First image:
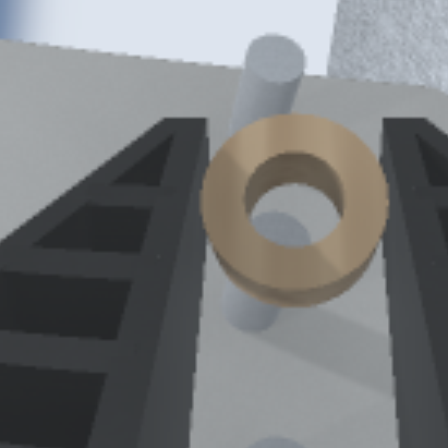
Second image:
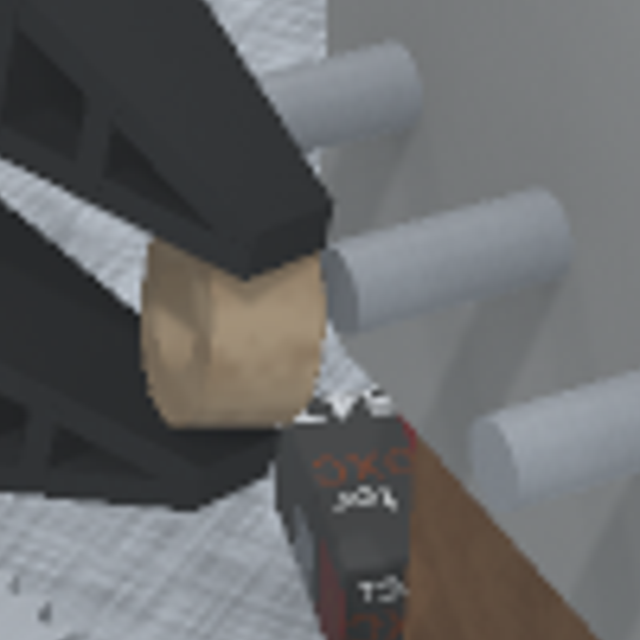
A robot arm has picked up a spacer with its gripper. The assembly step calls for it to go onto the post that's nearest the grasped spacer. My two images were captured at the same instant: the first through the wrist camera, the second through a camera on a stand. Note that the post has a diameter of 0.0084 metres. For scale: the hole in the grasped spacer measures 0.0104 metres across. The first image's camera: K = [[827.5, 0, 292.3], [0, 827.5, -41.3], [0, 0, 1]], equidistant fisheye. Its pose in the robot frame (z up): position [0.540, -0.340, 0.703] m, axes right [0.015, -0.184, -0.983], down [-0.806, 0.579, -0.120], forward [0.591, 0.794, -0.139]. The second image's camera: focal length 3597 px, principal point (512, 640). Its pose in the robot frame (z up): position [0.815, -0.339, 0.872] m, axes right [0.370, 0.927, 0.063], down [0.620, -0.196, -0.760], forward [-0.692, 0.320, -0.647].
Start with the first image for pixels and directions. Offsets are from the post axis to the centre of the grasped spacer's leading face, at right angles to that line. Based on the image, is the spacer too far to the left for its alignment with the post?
No
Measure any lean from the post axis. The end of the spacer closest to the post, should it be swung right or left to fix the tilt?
It should be swung left.
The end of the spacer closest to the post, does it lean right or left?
It leans right.
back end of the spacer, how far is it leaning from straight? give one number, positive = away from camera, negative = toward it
-13°
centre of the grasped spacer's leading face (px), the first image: (294, 226)
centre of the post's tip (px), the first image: (276, 242)
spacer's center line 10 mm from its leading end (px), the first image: (294, 199)
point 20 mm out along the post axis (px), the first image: (310, 159)
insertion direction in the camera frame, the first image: [-0.18, 0.69, 0.70]
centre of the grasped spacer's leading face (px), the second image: (286, 315)
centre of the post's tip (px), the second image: (337, 291)
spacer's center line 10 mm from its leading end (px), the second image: (180, 315)
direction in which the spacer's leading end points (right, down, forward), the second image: [0.91, -0.03, 0.41]
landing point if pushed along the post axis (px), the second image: (336, 302)
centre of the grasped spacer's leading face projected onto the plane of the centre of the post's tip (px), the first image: (286, 243)
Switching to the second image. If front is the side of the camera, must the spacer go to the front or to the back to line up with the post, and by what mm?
To the front, 1 mm.
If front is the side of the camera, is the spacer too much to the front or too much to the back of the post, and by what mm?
Too much to the back, 1 mm.
